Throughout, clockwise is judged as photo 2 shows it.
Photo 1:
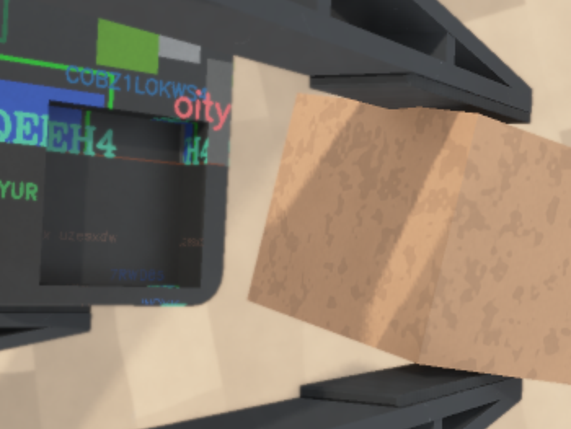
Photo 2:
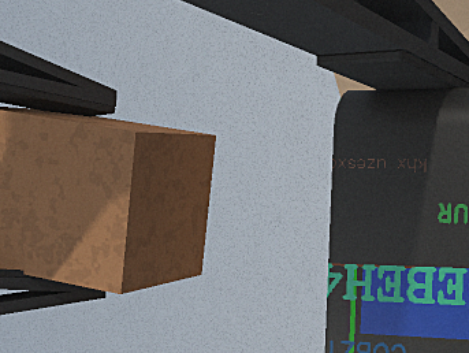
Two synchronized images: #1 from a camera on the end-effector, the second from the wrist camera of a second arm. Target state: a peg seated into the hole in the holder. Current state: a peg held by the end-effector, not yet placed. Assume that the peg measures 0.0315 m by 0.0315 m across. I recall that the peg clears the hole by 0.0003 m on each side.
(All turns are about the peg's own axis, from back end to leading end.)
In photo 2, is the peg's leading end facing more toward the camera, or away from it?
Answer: toward
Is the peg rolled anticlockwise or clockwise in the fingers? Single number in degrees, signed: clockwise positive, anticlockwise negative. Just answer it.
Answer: -8.7
